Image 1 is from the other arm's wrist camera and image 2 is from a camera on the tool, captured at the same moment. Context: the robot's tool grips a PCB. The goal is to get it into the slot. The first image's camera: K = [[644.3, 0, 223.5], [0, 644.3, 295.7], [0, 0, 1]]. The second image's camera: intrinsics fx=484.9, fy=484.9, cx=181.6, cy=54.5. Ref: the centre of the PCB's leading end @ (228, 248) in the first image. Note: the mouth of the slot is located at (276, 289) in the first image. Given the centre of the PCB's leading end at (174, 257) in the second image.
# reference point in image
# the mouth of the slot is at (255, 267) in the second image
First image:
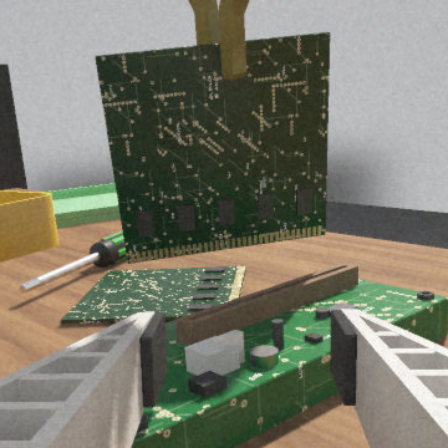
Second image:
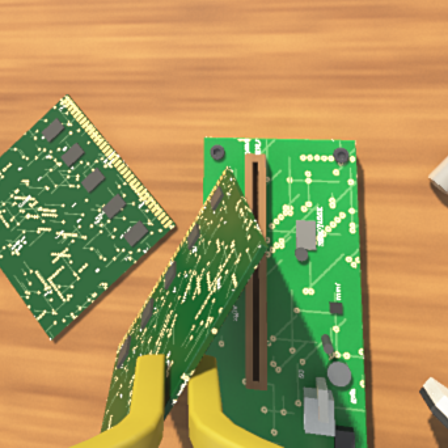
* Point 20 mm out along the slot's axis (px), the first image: (273, 229)
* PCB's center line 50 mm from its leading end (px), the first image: (219, 108)
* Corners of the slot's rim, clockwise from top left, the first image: (189, 317), (342, 265), (347, 266), (193, 319)
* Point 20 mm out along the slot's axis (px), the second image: (254, 284)
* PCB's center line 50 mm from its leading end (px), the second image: (173, 343)
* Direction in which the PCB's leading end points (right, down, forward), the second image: [-0.01, 0.00, 1.00]
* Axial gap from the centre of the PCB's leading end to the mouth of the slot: 9.5 mm
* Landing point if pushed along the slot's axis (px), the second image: (179, 250)
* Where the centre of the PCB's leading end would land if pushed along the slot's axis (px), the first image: (230, 273)
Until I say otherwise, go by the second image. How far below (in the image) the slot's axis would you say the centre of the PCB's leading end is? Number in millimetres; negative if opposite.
-4.6
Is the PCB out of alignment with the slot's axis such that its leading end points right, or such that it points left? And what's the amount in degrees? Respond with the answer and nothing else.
Left, 10.4°
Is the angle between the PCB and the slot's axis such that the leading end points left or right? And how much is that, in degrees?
Left, 10.4°
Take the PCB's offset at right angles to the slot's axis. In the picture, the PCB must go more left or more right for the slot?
More right
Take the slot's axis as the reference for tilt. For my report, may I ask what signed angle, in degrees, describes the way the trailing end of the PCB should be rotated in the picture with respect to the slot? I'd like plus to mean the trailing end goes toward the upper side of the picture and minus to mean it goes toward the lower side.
+9.2°
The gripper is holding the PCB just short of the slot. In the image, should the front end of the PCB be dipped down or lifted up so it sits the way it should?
down
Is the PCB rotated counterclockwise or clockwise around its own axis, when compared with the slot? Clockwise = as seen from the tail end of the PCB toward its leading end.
Clockwise
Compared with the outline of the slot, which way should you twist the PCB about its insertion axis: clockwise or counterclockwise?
Twist it counterclockwise.
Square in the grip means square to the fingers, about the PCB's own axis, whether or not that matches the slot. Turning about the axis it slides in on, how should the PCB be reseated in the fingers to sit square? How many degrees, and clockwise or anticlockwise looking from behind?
30.8 degrees anticlockwise
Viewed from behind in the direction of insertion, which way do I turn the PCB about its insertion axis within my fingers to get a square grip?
Anticlockwise
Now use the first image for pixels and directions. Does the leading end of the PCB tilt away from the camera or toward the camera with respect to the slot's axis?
Away
